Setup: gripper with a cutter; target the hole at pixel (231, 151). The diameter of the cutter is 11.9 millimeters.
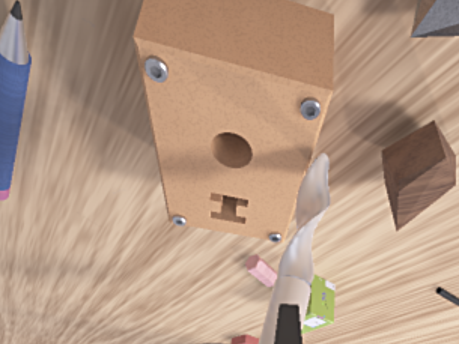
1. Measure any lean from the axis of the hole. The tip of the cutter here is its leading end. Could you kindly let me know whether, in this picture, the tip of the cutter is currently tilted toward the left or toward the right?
The tip is tilted toward the right.
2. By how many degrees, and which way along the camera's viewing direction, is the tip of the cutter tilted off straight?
2° toward the camera
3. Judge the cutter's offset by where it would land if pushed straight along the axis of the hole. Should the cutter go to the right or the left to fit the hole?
It should go to the left.
